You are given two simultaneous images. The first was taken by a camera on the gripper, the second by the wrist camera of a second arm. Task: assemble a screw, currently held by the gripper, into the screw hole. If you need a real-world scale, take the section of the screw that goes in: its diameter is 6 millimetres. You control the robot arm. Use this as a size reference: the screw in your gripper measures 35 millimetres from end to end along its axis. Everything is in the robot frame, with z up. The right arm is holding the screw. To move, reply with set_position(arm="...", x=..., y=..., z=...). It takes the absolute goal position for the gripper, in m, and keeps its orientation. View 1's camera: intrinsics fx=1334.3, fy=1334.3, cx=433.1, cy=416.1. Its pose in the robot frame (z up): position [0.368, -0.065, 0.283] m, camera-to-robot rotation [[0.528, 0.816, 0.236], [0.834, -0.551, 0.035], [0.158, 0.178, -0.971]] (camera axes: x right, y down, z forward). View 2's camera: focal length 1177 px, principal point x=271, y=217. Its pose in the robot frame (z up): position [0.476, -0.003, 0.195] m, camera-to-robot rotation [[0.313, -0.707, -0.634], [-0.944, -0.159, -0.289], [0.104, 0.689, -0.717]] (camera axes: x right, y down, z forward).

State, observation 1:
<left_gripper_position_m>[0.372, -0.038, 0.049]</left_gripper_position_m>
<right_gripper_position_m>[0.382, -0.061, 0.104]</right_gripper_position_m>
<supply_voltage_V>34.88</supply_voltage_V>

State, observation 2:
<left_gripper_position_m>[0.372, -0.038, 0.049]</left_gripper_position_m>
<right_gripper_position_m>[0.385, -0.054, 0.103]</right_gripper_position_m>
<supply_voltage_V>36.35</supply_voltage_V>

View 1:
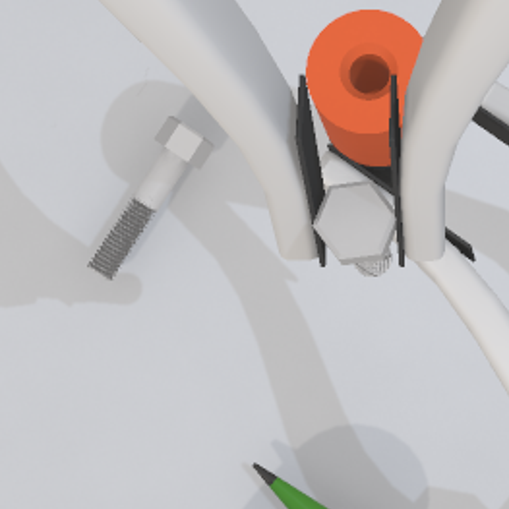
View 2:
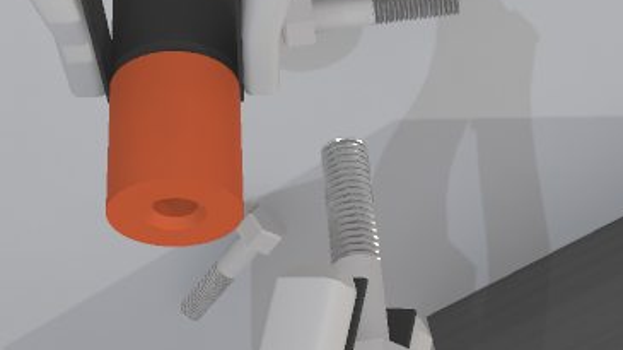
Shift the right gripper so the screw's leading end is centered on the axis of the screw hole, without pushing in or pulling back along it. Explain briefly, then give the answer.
Now at [0.385, -0.054, 0.103]
Move by [-0.024, 0.015, -0.007]
x: 0.385 - 0.024 = 0.361
y: -0.054 + 0.015 = -0.039
z: 0.103 - 0.007 = 0.096
=> set_position(arm="right", x=0.361, y=-0.039, z=0.096)
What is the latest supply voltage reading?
36.35 V
